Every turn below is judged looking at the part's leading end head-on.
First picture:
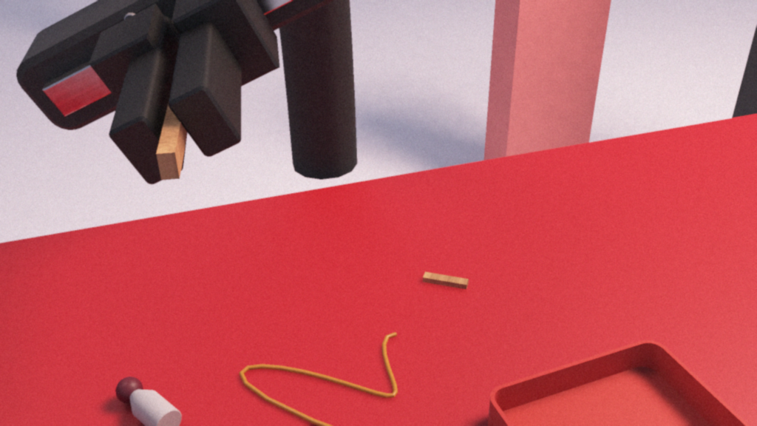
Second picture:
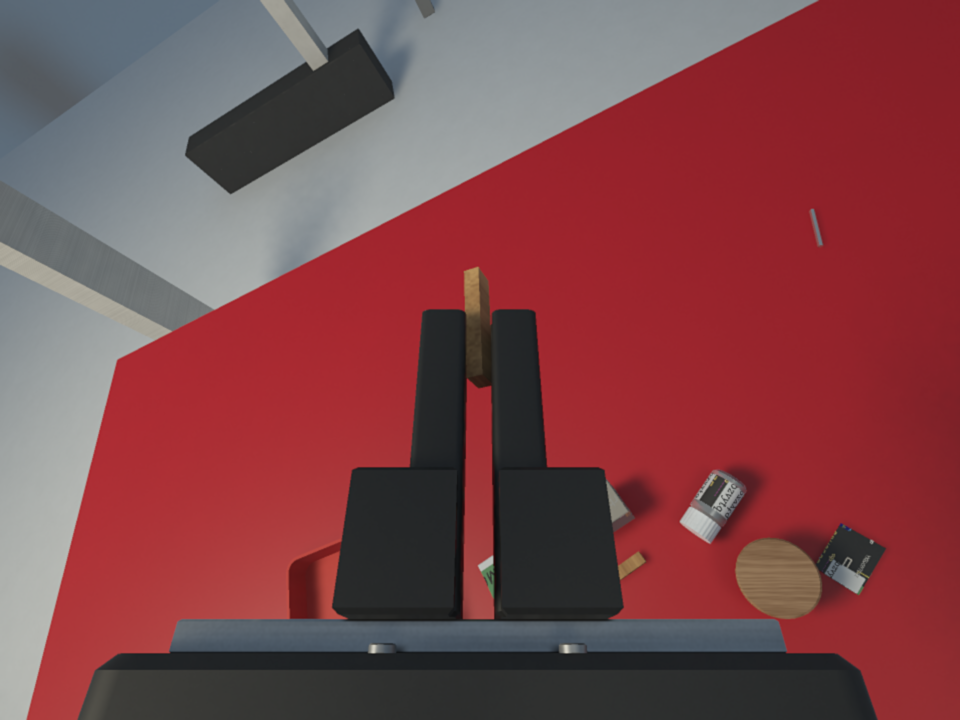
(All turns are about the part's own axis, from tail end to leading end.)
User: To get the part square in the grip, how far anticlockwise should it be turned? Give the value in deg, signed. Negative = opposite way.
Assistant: +24

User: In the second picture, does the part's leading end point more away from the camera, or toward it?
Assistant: Away

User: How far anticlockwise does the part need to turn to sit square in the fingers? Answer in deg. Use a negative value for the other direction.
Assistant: +24
